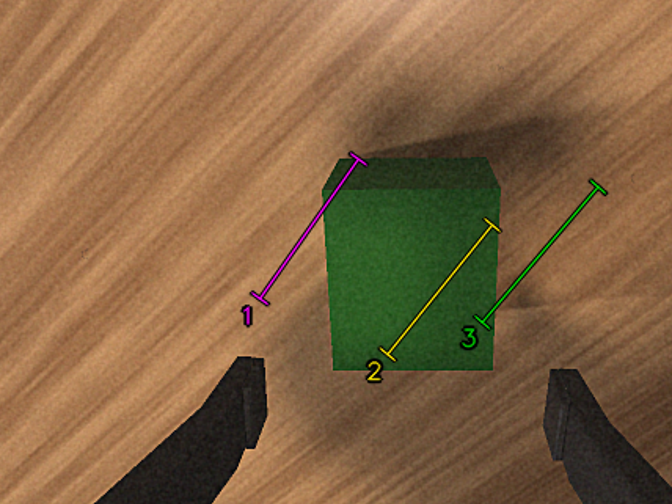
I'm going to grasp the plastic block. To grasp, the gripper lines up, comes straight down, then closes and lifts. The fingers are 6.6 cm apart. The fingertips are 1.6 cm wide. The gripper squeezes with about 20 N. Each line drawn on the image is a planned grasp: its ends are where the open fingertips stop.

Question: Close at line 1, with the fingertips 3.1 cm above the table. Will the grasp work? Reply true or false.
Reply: false
